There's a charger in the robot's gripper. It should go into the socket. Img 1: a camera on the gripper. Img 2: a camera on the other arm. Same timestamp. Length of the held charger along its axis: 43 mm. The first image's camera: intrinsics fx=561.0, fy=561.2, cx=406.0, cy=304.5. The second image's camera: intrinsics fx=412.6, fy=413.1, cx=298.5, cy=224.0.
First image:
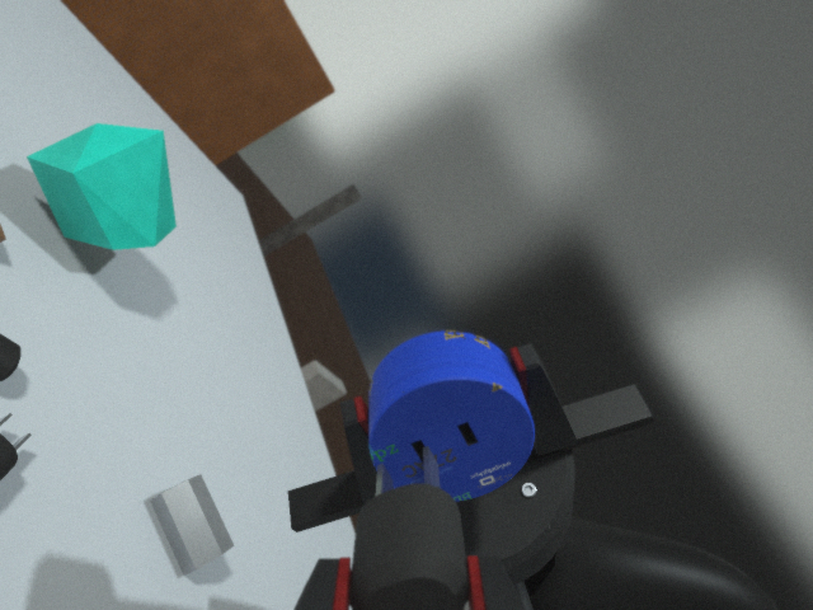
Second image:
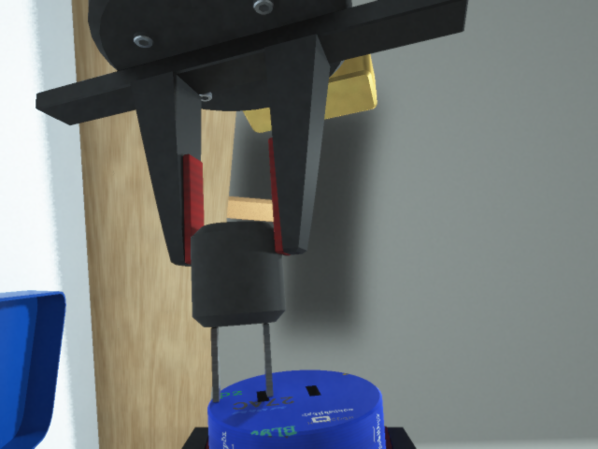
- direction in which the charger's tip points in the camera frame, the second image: [0.07, 0.98, -0.20]
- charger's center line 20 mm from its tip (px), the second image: [239, 314]
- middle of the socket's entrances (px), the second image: [288, 393]
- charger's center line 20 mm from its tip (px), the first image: [408, 520]
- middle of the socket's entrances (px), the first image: [444, 443]
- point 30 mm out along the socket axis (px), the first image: [461, 544]
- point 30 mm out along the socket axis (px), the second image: [281, 273]

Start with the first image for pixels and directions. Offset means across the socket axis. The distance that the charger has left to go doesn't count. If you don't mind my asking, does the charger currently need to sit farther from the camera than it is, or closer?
closer
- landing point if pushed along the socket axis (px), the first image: [407, 462]

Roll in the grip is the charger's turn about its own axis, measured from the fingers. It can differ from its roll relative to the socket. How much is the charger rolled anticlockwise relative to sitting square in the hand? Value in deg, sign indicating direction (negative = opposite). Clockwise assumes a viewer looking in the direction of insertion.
+24

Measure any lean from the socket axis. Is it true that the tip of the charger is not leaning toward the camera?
Yes

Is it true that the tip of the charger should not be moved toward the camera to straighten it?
No

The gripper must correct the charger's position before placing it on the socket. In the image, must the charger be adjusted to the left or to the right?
To the right

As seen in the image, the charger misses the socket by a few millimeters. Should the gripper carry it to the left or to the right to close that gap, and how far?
To the right, 10.0 mm
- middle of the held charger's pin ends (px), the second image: [243, 398]
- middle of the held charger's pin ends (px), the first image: [407, 463]
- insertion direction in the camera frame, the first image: [-0.06, -0.49, 0.87]
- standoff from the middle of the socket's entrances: 0.06 cm
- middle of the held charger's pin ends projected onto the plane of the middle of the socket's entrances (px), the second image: [243, 400]

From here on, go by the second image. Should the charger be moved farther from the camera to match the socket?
Yes
